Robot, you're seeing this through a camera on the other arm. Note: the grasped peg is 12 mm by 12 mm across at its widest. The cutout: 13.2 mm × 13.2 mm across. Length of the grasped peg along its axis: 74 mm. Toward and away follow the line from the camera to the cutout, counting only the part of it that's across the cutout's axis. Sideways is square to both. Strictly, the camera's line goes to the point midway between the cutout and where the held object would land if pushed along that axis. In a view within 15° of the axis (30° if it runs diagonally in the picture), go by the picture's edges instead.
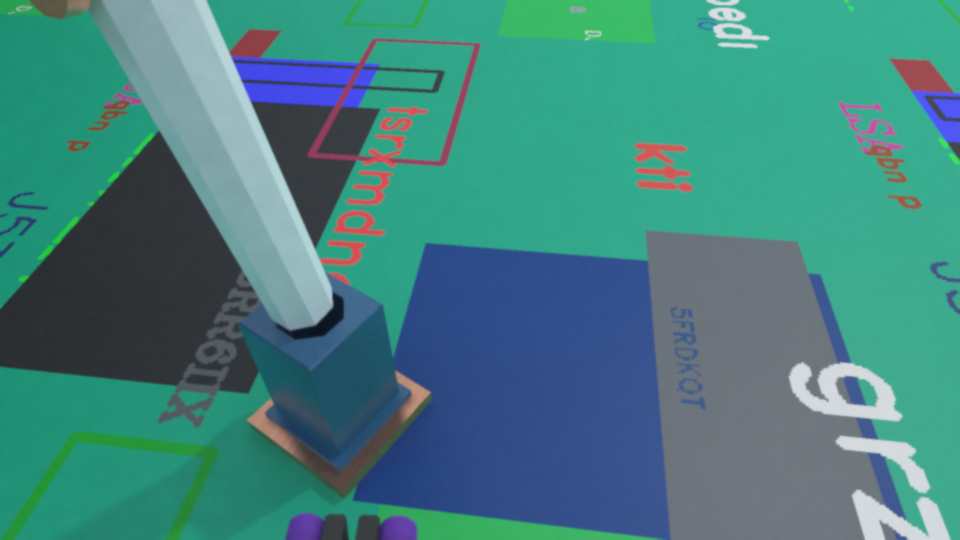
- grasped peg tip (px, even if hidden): (303, 305)
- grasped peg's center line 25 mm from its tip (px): (259, 219)
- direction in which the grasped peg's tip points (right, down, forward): [0.08, 0.63, 0.77]
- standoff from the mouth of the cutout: 0.8 mm
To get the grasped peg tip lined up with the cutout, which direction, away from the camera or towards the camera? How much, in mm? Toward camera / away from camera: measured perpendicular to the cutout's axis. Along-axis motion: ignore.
1.6 mm towards
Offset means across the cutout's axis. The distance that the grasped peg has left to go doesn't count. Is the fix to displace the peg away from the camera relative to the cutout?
No
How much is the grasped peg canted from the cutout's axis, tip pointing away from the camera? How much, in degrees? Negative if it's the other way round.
3.3
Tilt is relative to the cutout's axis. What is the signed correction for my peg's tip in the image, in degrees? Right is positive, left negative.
-5.7°
